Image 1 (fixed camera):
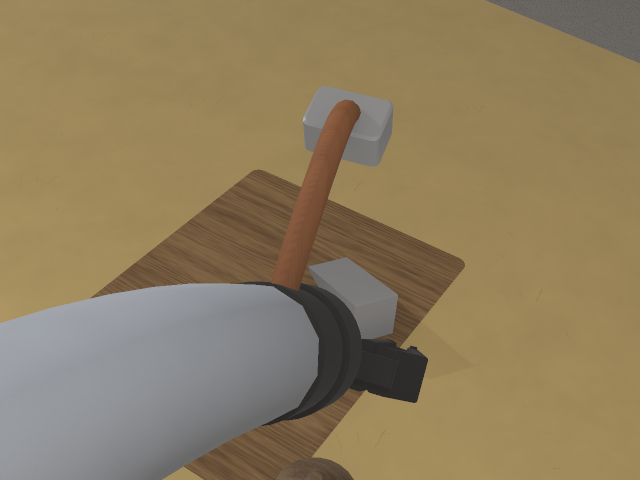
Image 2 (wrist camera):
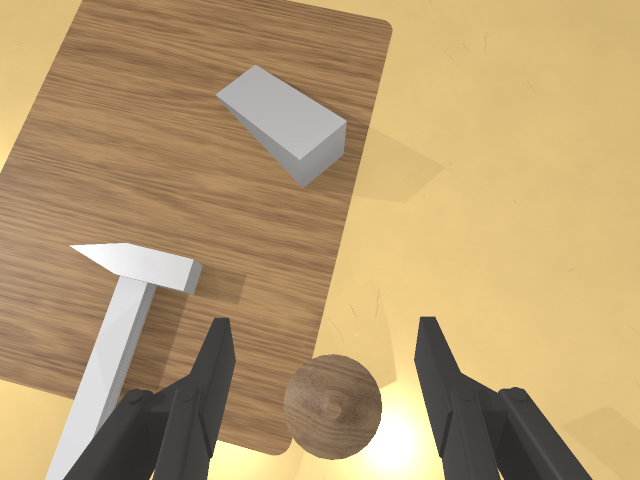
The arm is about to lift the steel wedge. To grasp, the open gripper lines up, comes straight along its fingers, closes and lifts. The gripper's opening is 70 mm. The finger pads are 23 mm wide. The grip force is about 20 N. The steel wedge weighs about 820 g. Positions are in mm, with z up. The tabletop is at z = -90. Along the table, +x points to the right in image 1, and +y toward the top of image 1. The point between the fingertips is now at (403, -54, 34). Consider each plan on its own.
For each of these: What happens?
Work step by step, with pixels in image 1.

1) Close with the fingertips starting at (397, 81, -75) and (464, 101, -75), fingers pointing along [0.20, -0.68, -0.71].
Open fingertips: (318, 310) and (392, 296)
Their height above the table: 15 mm
Way in: clear.
The fingers overlap it by 24 mm from their tips.
Width at the pads: 42 mm
Once gripped, the pads press on it head-on.
Weight: about 820 g
Center of mass: (356, 298)
The pads can hold that.
Answer: It's held firmly, and lifts cleanly.

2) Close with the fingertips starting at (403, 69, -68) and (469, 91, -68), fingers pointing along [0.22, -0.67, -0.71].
Open fingertips: (325, 314) and (400, 298)
Their height above the table: 22 mm
Way in: clear.
The fingers overlap it by 22 mm from their tips.
Width at the pads: 41 mm
Once gripped, the pads press on it head-on.
Weight: about 820 g
Center of mass: (356, 298)
The pads can hold that.
Answer: It's held firmly, and lifts cleanly.

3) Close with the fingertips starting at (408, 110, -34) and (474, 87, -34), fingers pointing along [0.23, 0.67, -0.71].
Open fingertips: (332, 253) and (410, 274)
Their height above the table: 56 mm
Way in: clear.
Between the pads: nothing. They close 6 mm to the side of it.
Answer: The fingers miss it, and close on air.

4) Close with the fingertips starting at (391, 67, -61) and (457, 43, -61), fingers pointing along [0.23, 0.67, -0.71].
Open fingertips: (312, 310) and (391, 333)
Their height above the table: 29 mm
Way in: clear.
The fingers overlap it by 10 mm from their tips.
They meet a corner or a slope.
That's too steep for friction to hold.
Answer: It slips out as the fingers close.

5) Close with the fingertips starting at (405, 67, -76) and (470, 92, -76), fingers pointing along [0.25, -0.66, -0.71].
Open fingertips: (327, 322) and (400, 304)
Their height above the table: 14 mm
Way in: clear.
The fingers overlap it by 30 mm from their tips.
Width at the pads: 40 mm
Once gripped, the pads press on it head-on.
Weight: about 820 g
Center of mass: (356, 298)
The pads can hold that.
Answer: It's held firmly, and lifts cleanly.

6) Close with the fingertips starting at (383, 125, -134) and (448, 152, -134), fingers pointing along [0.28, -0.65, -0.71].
Open fingertips: (302, 319) and (367, 300)
Their height above the table: -44 mm
Way in: a finger hits the table at (275, 248).
Answer: A finger hits the table on the way in.

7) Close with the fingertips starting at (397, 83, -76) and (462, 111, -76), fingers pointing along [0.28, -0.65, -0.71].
Open fingertips: (319, 309) and (389, 289)
Their height above the table: 14 mm
Way in: clear.
The fingers overlap it by 22 mm from their tips.
Width at the pads: 40 mm
Once gripped, the pads press on it head-on.
Weight: about 820 g
Center of mass: (356, 298)
The pads can hold that.
Answer: It's held firmly, and lifts cleanly.

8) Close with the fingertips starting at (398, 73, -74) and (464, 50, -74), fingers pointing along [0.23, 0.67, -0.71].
Open fingertips: (320, 315) and (397, 337)
Their height above the table: 16 mm
Way in: clear.
The fingers overlap it by 22 mm from their tips.
They meet a corner or a slope.
That's too steep for friction to hold.
Answer: It slips out as the fingers close.
